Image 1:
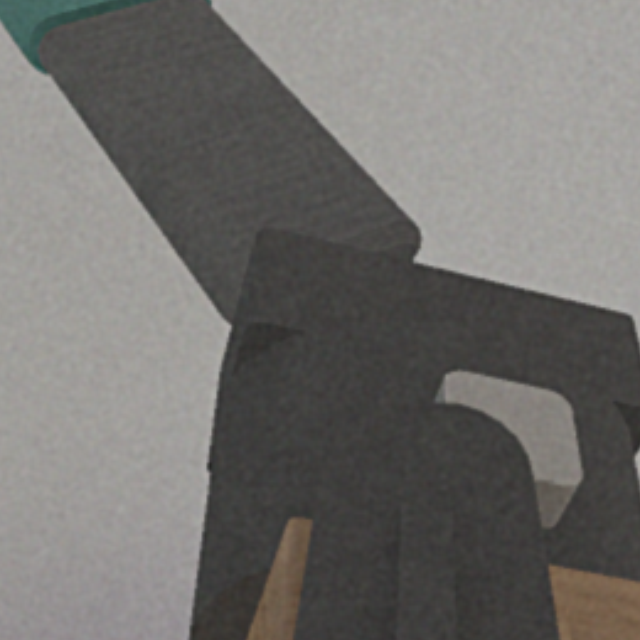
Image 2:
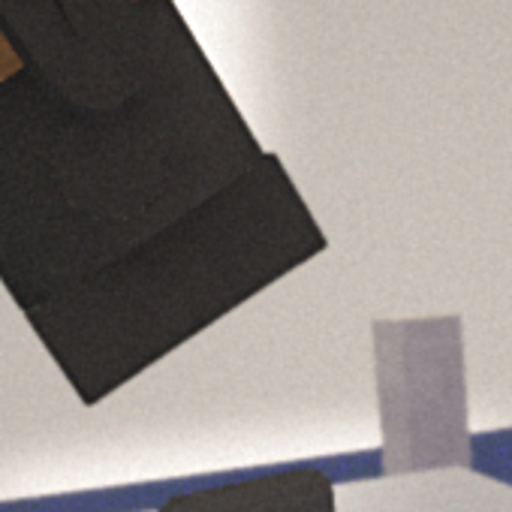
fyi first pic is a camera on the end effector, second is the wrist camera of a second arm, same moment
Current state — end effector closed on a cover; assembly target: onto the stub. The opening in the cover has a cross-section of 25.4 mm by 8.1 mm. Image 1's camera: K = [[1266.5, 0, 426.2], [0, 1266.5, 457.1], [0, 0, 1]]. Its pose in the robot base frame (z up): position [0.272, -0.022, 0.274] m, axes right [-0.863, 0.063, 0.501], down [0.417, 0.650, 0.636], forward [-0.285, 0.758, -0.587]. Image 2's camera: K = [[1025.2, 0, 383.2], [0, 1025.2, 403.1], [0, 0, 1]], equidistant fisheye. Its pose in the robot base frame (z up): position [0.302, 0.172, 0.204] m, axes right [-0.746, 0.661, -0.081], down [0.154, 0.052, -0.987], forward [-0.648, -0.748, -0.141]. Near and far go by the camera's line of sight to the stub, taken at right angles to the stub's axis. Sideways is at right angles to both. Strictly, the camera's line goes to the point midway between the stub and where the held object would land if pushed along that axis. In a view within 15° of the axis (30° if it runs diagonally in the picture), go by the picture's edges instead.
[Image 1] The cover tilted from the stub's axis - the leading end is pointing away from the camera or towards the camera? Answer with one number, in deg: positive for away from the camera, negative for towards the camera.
16.9
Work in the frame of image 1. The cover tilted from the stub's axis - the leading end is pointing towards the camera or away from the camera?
Away
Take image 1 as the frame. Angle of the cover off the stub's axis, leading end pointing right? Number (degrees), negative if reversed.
23.3
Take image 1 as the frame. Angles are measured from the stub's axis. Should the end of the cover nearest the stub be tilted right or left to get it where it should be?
left
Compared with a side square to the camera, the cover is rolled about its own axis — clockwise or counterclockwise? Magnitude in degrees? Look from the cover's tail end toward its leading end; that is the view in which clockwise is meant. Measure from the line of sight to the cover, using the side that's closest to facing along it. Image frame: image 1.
Clockwise, 19.5 degrees
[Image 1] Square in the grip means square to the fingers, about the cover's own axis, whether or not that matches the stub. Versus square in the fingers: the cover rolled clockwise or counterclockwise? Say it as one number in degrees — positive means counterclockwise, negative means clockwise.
-17.7
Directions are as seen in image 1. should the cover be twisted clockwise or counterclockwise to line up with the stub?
counterclockwise
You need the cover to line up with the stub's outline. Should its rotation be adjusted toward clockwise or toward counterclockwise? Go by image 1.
It should be adjusted toward counterclockwise.
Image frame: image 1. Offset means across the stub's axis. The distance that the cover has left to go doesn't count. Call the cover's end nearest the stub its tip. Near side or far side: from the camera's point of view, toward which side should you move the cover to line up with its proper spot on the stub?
Far side
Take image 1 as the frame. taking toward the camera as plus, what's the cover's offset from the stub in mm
+6.8 mm
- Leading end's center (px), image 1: [424, 346]
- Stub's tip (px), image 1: [331, 282]
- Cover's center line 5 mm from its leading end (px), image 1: [426, 381]
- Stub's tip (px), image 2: [245, 483]
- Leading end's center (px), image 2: [197, 316]
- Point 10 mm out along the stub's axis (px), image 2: [237, 403]
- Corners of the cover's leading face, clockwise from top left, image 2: [76, 382], [292, 237], [332, 244], [87, 410]
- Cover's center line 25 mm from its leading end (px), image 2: [91, 148]
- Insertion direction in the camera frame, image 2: [0.08, 0.99, 0.14]
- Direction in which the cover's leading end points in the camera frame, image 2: [0.48, 0.80, 0.36]
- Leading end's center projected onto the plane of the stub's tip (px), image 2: [213, 477]
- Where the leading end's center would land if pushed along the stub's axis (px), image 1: [323, 227]
